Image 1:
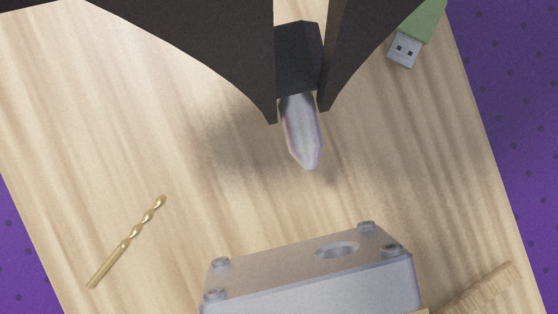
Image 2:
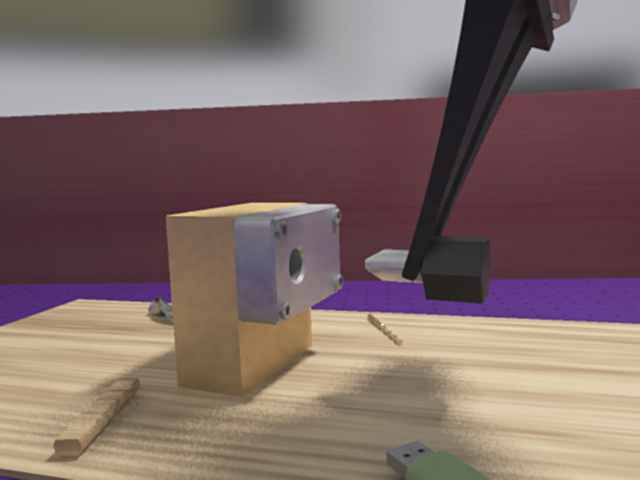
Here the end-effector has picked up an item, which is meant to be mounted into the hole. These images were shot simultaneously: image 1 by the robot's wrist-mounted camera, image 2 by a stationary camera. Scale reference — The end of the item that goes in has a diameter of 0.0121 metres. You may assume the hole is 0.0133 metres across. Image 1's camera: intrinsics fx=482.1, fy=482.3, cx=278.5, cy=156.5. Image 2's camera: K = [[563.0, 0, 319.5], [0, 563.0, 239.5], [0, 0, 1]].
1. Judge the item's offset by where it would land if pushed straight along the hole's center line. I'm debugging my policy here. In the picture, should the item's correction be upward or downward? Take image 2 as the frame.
Downward

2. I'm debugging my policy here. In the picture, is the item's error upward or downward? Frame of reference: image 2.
Upward
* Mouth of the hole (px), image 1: [337, 249]
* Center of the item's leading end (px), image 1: [311, 168]
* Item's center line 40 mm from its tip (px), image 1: [283, 48]
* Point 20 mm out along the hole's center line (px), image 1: [324, 192]
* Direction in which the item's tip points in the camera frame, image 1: [0.23, 0.97, 0.10]
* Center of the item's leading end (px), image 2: [366, 264]
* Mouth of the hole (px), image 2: [297, 264]
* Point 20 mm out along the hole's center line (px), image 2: [342, 266]
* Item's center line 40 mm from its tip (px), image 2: [470, 268]
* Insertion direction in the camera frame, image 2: [-0.91, -0.03, 0.41]
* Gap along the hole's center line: 29 mm
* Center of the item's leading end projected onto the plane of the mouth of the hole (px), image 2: [300, 261]
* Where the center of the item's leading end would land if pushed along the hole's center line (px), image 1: [330, 252]
